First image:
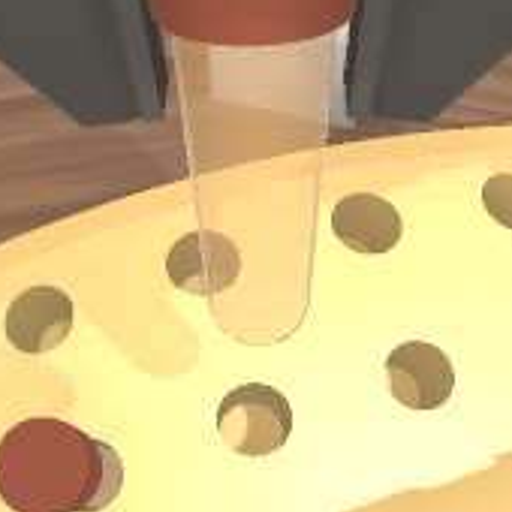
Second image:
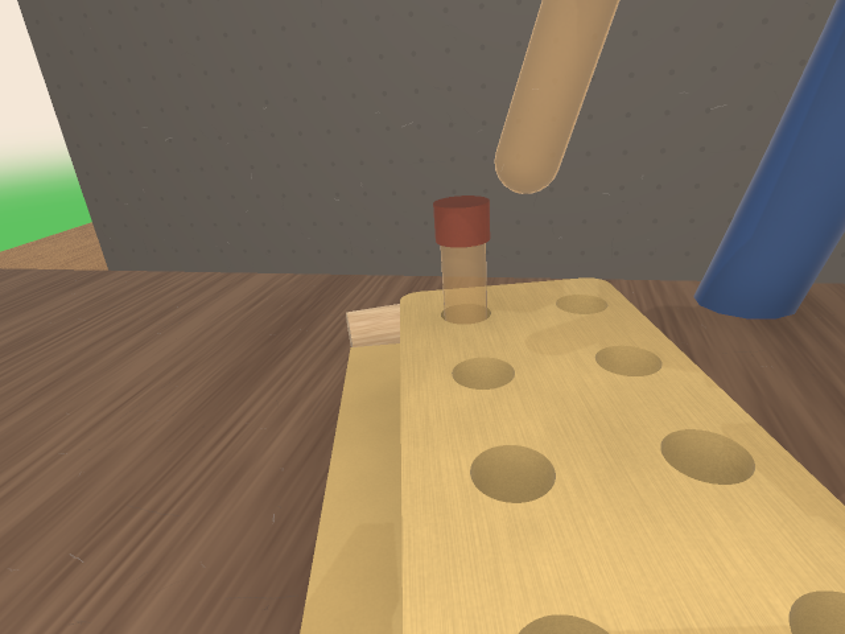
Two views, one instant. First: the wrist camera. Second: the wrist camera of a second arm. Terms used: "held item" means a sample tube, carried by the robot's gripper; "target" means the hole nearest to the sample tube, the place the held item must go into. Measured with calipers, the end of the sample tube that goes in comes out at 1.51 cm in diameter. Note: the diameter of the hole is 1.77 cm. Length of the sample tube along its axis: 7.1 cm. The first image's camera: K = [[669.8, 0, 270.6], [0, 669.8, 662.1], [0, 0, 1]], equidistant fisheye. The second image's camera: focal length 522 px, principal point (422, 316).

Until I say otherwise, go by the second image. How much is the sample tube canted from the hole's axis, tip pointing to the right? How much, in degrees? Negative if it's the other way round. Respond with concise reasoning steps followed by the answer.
Tip at (516, 191)
30 mm back along its center line: (562, 55)
If it were straight, that would be at (517, 51)
The difference has a component of 45.2 px to the right
At about 4.77 px/mm, that's 45.2 / 4.77 = 9.5 mm
Its top leans asin(9.5 / 30) = 18° that way, so its tip points to the left
So: -18
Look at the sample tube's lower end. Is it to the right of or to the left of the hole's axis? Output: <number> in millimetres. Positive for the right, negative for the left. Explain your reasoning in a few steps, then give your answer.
Tip at (516, 191), hole at (483, 372)
Gap along the axis ≈ 50.2 mm
Pushed straight in, it lands at (516, 373)
Its miss has a component of 33.3 px to the right
Scale that way ≈ 3.61 px/mm
Offset = 33.3 / 3.61 = 9.2 mm
So: +9.2
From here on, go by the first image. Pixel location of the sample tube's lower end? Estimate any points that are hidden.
(259, 324)
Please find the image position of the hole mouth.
(254, 419)
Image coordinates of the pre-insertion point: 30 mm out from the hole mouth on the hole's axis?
(260, 399)
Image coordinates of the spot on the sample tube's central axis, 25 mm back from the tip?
(257, 221)
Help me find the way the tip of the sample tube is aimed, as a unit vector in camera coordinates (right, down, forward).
[0.00, 0.08, 1.00]
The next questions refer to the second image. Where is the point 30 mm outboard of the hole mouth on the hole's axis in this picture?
(480, 272)
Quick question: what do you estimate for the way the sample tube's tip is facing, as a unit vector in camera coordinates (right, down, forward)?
[-0.25, 0.87, 0.43]
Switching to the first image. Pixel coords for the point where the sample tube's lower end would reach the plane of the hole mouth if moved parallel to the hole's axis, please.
(250, 381)
